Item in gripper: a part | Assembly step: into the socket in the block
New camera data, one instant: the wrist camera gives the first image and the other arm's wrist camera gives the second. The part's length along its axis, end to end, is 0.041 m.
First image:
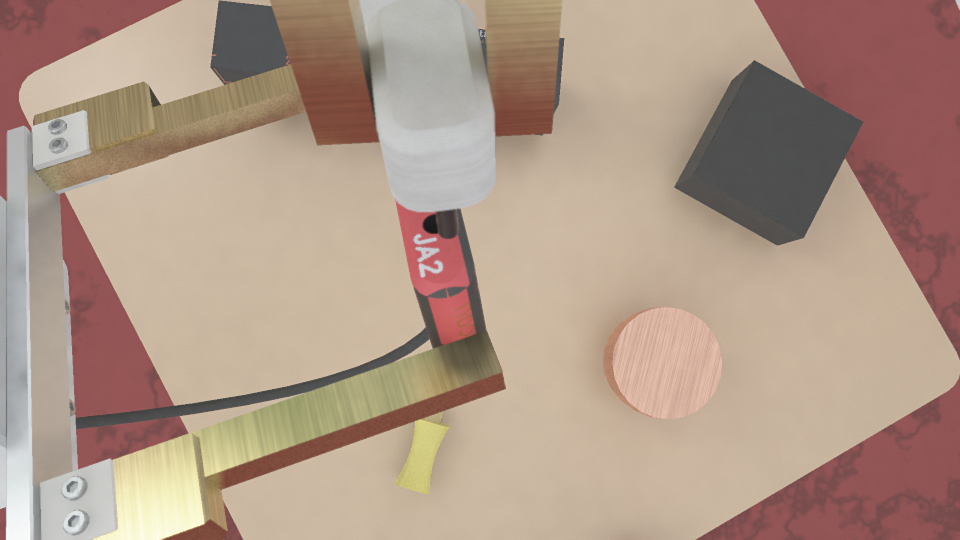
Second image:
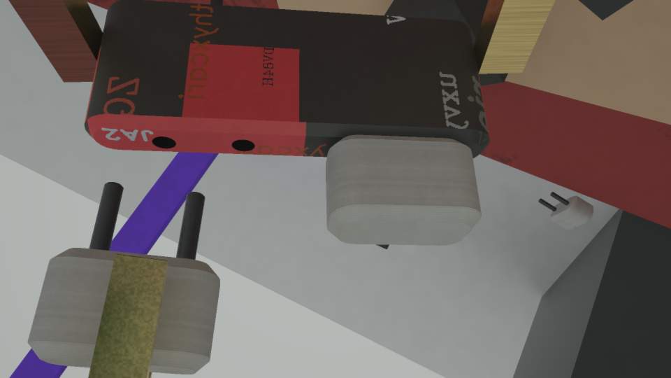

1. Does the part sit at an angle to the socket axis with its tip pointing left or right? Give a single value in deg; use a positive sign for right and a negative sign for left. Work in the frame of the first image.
-3

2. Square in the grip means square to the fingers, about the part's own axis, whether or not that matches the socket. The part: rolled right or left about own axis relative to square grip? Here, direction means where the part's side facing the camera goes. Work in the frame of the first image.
Right

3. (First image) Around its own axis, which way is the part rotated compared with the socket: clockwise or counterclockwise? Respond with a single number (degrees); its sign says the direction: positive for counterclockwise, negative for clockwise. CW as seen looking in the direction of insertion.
-4

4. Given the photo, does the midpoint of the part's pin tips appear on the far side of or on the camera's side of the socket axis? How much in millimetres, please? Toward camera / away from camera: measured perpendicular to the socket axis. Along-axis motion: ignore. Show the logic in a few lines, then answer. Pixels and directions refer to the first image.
The first image: tip at (443, 194), socket at (427, 192)
The second image: tip at (155, 189), socket at (204, 144)
Let g be the gap along the axis, d the offset away from the first image's camera, and s the offset to the right in the first image
s ≈ 3.3 mm
In the first image it looks -1.3 mm out along the axis: 0.63 g + 0.77 d - 0.01 s = -1.3
In the second image it looks 12.0 mm out along the axis: 0.86 g - 0.07 d + 0.51 s = 12.0
Solving: g = 11.1 mm, d = -10.7 mm
So: 10.7 mm to the camera's side

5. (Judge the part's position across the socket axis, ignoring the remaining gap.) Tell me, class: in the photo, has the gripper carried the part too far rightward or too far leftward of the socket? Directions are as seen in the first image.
It has carried it too far rightward.

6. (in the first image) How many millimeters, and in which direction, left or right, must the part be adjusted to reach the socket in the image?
3.3 mm, left

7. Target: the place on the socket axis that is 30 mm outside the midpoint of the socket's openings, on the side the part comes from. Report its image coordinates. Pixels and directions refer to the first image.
(405, 100)

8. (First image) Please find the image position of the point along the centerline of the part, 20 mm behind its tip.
(436, 135)

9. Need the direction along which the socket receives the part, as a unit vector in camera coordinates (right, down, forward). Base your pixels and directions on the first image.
[0.10, 0.54, 0.84]

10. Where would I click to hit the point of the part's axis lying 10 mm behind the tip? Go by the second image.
(147, 229)

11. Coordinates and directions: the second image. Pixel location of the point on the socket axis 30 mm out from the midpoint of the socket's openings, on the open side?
(193, 260)

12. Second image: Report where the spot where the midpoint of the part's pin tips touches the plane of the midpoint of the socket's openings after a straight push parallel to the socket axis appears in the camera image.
(161, 149)

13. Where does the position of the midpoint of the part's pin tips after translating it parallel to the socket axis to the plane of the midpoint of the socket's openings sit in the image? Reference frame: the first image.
(449, 224)

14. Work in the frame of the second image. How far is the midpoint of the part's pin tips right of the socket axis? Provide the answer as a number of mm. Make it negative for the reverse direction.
-10.0

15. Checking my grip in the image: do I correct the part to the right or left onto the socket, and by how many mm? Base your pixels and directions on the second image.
Right, 10.0 mm

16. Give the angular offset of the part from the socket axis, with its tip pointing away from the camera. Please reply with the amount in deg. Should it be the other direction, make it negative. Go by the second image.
-4

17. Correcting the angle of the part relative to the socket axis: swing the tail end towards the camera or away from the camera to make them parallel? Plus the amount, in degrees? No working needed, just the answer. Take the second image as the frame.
4° towards
